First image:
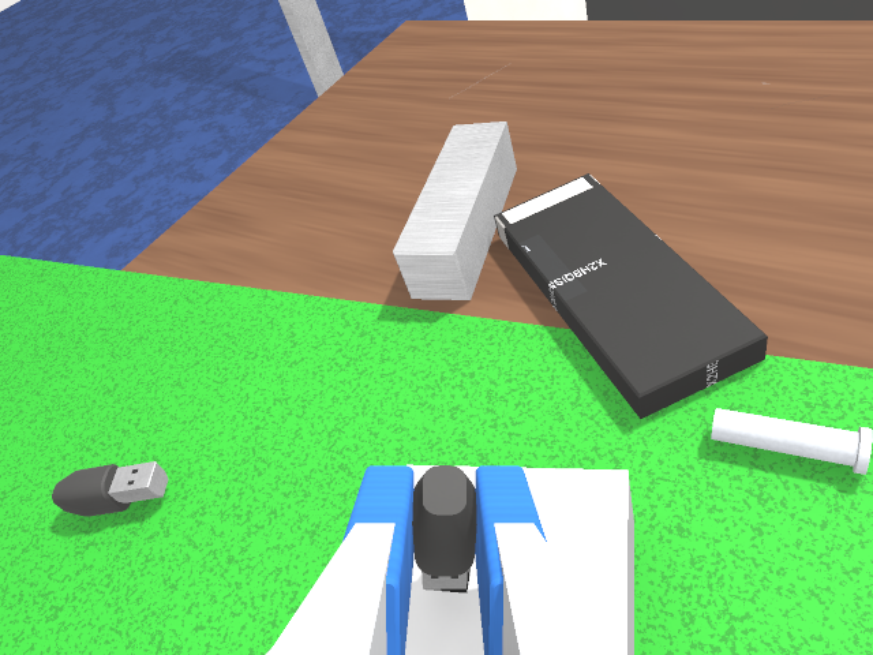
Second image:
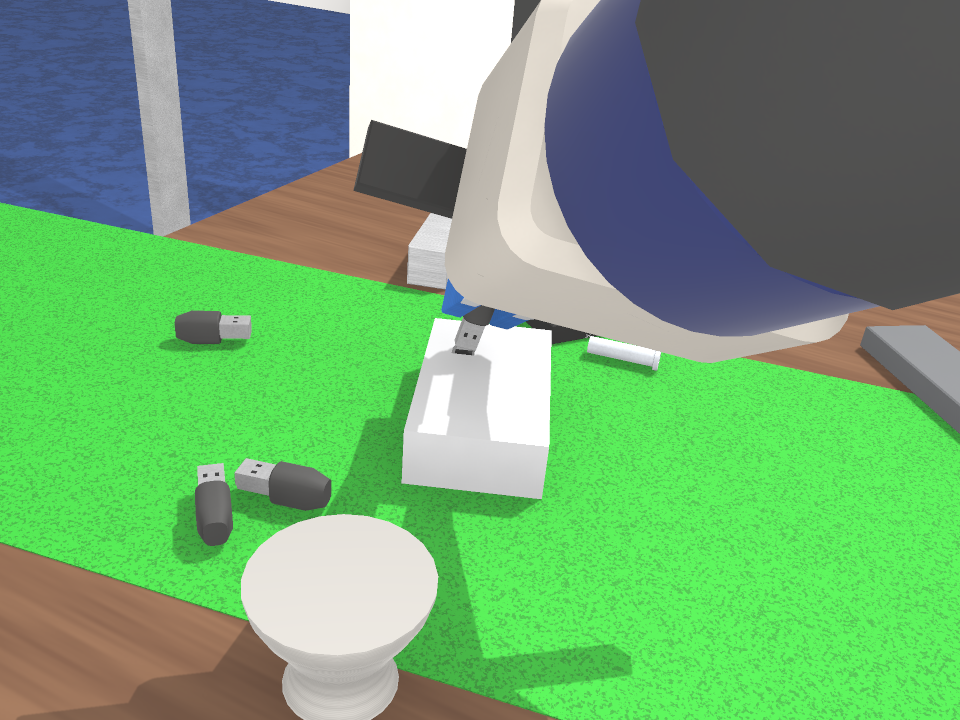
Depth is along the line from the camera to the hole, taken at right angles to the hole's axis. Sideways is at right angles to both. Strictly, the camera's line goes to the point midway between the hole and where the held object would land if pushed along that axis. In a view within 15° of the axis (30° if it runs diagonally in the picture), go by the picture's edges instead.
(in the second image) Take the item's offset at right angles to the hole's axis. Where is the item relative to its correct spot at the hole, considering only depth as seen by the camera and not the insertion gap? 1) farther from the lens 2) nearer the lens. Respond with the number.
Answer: 2

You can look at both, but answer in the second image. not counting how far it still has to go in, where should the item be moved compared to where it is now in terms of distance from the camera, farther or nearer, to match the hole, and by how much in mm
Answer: farther, 1.1 mm

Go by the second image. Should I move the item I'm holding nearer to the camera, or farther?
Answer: I should move it farther.

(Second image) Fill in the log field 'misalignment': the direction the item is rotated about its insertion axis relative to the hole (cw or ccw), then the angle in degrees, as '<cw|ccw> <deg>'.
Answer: ccw 11

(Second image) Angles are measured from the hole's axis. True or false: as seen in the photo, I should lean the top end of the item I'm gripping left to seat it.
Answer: True
